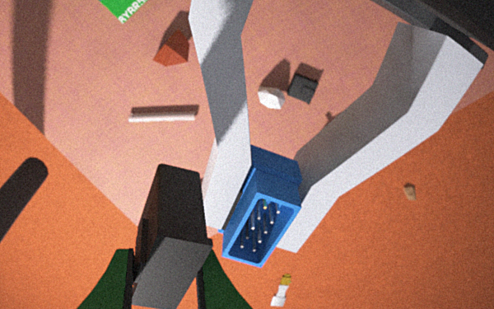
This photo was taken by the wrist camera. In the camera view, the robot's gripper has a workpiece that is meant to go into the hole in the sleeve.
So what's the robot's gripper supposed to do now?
Tilt the workpiece's tail end 9.4° left and 3.0° towards the camera, pivoting on its leading end. Move the workpiece 26.6 mm right and 12.0 mm away from the camera. Then slide it straight in.

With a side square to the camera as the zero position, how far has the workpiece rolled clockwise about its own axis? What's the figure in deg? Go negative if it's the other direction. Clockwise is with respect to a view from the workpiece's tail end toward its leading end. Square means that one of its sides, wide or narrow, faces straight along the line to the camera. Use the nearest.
16.3

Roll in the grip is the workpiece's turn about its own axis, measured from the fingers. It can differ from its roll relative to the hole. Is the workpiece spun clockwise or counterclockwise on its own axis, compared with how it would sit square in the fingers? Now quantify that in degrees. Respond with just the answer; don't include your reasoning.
Clockwise, 15.8°

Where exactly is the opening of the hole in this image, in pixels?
(259, 233)

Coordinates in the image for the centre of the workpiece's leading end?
(166, 202)

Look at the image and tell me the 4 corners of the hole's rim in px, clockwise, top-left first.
(259, 197), (296, 209), (259, 264), (226, 255)

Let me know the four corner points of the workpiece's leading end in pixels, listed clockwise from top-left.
(158, 161), (201, 171), (173, 235), (136, 228)

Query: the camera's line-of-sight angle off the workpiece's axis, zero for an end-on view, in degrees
41.4°

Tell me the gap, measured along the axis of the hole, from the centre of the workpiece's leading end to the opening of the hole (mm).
3.6 mm

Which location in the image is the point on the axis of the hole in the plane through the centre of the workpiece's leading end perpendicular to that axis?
(260, 242)

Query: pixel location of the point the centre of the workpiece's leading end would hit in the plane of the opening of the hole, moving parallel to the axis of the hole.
(168, 193)

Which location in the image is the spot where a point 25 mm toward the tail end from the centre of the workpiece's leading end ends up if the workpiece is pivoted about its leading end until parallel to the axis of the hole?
(148, 274)
